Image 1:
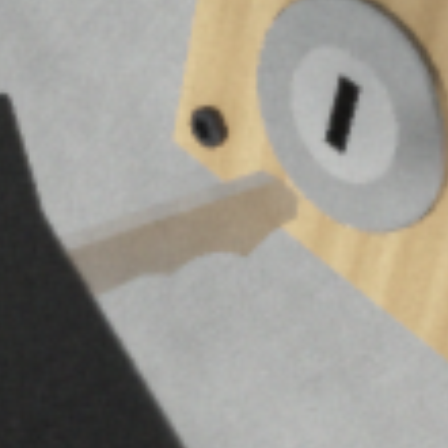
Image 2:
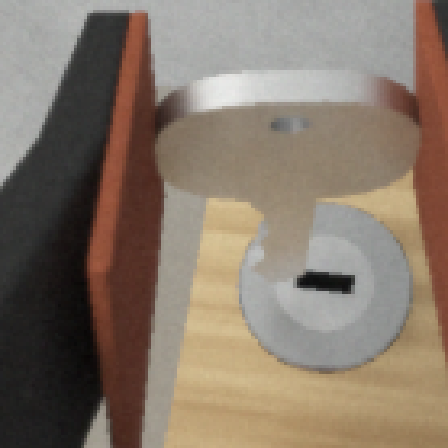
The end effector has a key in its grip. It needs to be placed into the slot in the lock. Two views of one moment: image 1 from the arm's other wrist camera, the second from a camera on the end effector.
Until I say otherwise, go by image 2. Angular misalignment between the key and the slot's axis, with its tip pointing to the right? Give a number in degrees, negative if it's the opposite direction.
-5
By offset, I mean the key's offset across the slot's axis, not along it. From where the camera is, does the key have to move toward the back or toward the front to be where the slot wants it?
back
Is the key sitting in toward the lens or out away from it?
in
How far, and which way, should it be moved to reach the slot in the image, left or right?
6.6 mm right
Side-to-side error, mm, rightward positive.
-6.6 mm
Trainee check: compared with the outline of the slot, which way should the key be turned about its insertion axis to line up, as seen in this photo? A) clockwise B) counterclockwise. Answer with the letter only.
A
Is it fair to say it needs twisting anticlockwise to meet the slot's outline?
No
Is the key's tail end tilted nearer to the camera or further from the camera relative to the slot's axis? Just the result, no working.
nearer
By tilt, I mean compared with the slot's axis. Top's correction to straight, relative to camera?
4° away from the camera.
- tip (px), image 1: (288, 202)
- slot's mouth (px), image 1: (342, 114)
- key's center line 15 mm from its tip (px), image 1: (173, 242)
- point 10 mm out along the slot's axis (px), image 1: (263, 144)
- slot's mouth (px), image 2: (324, 282)
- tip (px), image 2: (274, 273)
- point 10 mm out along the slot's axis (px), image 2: (322, 255)
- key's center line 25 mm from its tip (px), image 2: (280, 210)
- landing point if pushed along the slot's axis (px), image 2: (278, 293)
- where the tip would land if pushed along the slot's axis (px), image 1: (348, 179)
